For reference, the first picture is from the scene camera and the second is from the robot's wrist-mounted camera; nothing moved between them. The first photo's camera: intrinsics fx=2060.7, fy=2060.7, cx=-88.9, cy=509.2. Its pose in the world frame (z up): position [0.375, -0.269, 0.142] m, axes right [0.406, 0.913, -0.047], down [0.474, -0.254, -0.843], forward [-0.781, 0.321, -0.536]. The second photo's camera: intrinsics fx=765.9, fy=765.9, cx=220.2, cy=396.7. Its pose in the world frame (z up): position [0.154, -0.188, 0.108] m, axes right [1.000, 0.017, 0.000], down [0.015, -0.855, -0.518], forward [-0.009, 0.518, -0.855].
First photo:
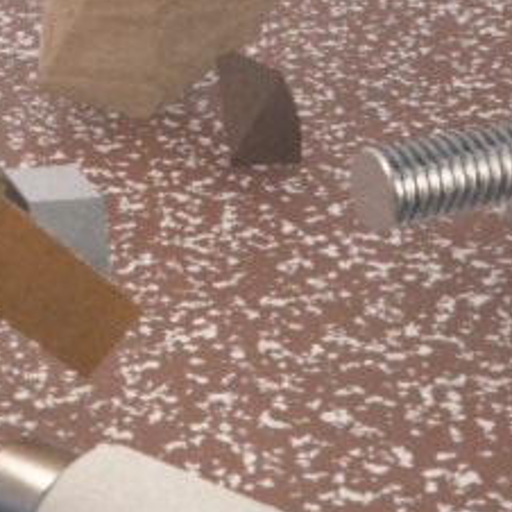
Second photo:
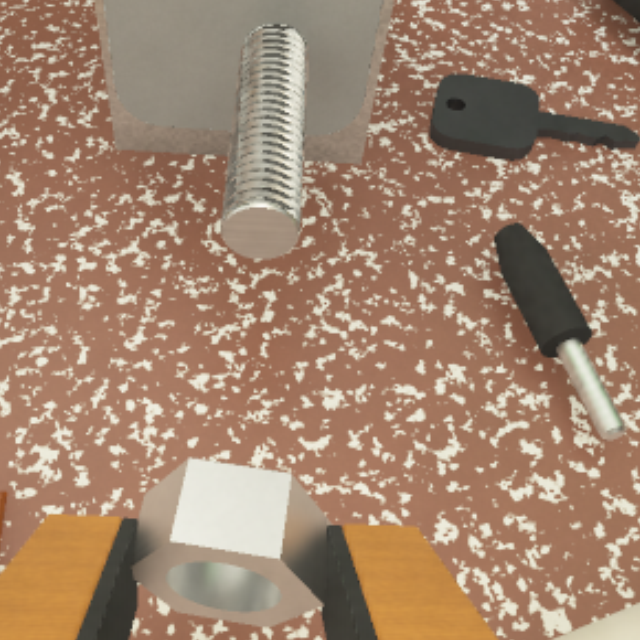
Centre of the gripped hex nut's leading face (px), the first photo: (83, 249)
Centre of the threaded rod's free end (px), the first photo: (370, 190)
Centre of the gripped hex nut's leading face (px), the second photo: (237, 506)
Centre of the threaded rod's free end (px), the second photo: (259, 234)
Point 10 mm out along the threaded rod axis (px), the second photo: (255, 287)
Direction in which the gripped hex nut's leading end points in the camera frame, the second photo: [0.17, -0.79, 0.59]
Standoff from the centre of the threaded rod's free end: 4.29 cm
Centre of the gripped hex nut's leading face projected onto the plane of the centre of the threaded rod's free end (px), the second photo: (259, 234)
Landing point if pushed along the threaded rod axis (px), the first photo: (369, 190)
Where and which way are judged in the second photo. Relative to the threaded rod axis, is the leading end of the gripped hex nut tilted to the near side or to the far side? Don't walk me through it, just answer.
Far side
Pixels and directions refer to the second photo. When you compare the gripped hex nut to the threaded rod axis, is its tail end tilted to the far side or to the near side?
Near side
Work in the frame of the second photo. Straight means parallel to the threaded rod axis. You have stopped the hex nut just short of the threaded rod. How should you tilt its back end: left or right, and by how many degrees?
Right, 4.9°
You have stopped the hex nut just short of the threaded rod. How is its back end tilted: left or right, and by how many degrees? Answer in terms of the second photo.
Left, 4.9°
